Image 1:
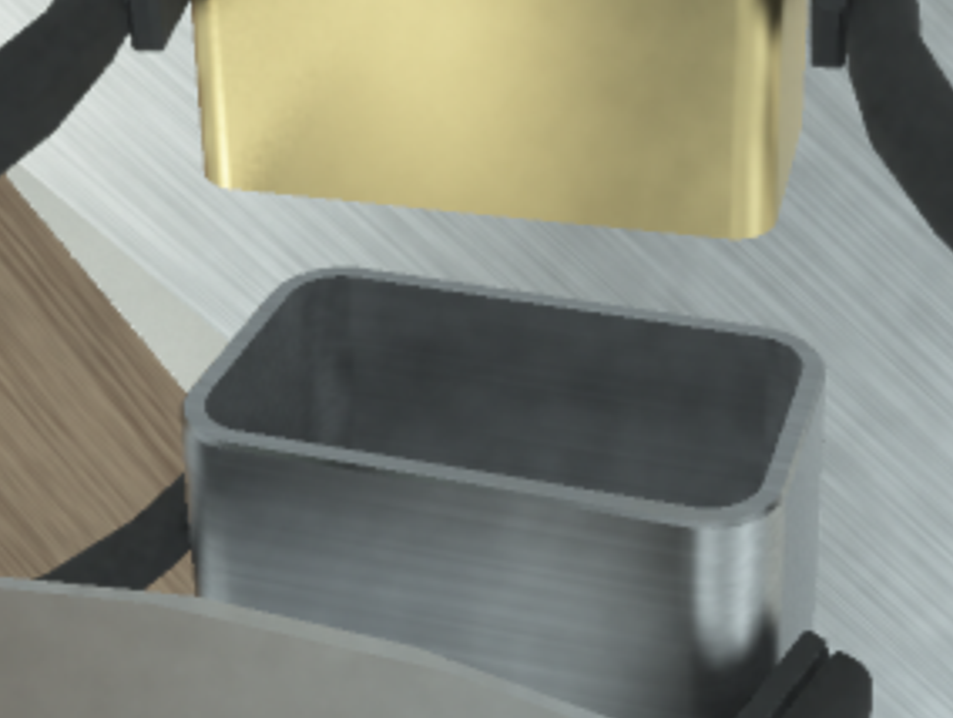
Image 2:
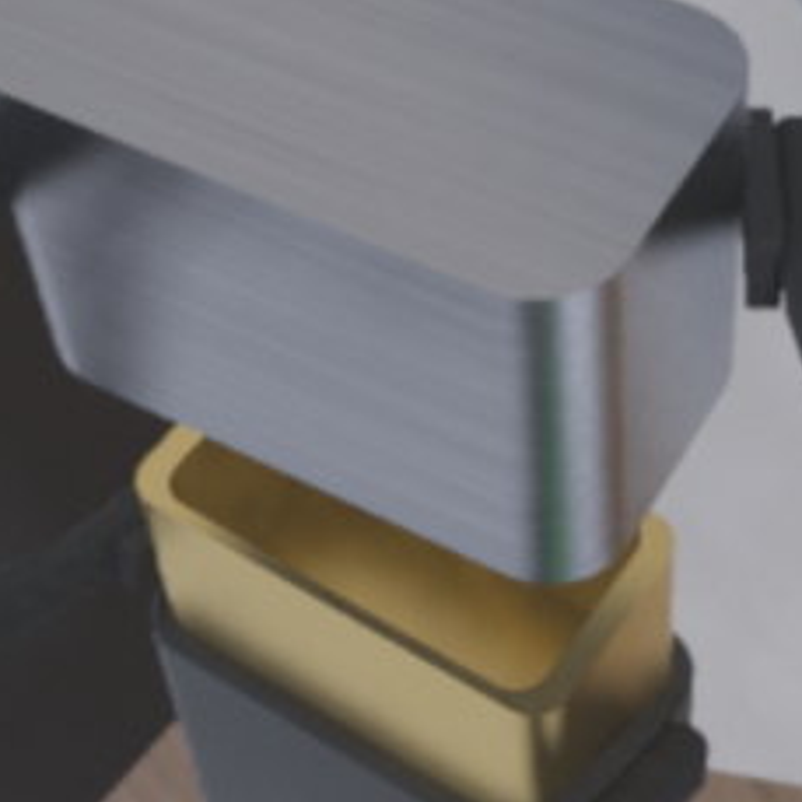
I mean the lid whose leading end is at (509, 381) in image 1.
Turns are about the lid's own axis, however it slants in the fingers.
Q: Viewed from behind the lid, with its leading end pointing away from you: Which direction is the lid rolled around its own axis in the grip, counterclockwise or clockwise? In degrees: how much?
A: Clockwise, 26°
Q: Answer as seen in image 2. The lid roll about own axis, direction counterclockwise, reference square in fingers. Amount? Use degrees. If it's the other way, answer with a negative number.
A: -26
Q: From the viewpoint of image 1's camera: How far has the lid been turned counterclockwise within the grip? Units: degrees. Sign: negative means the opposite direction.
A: 26
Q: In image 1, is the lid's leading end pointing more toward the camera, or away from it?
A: Toward
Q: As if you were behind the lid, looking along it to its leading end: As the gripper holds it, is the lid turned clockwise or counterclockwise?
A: Clockwise
